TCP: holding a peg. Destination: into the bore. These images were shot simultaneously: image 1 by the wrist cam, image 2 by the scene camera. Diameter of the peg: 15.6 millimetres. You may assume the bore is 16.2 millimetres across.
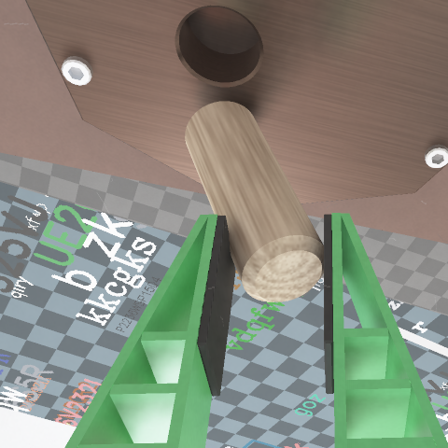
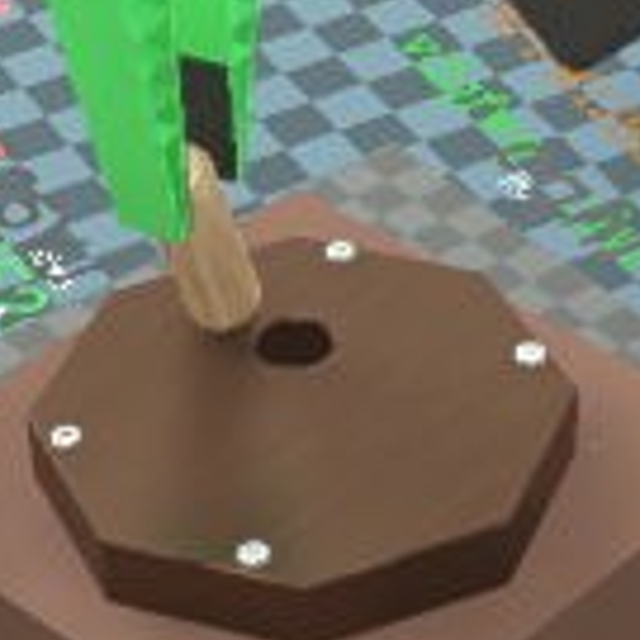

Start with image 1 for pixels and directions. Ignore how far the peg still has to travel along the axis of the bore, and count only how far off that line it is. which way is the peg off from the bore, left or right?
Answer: right

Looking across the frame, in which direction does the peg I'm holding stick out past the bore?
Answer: To the right.

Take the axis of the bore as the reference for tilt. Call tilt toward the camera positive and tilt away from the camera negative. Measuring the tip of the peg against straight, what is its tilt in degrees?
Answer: -7°

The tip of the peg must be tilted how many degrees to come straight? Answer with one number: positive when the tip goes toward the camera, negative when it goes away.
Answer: +7°

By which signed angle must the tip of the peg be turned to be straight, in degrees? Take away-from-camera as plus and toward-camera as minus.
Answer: -7°

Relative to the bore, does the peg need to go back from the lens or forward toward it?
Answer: Forward toward the lens, 16.7 mm.

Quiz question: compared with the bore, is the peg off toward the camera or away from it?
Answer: Away from it

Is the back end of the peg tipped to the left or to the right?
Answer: right

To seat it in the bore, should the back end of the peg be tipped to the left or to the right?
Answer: left
